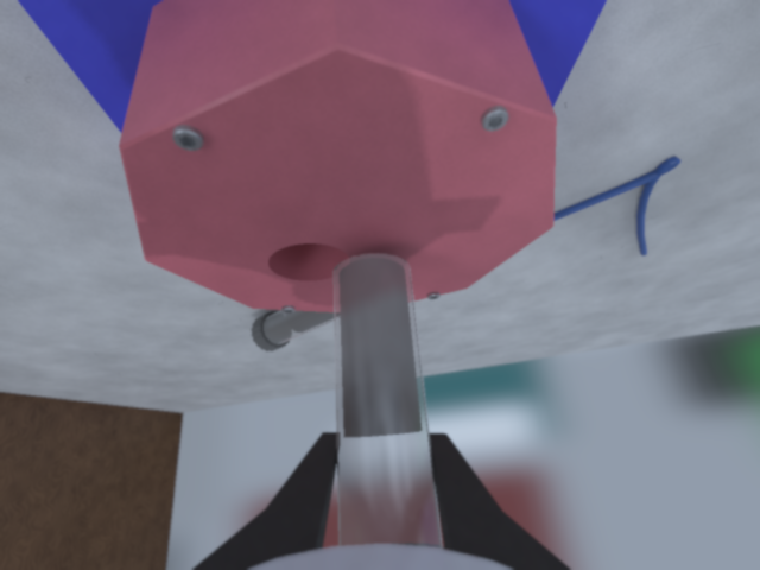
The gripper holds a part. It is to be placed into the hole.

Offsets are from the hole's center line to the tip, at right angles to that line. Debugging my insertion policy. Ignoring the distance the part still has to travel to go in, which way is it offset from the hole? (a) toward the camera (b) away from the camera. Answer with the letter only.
a
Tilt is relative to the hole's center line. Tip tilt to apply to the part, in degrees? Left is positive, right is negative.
+2°
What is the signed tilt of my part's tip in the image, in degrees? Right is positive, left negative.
2°
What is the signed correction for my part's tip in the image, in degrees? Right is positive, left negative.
-2°
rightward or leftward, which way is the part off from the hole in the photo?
rightward
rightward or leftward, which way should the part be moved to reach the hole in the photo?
leftward
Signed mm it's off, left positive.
-20 mm
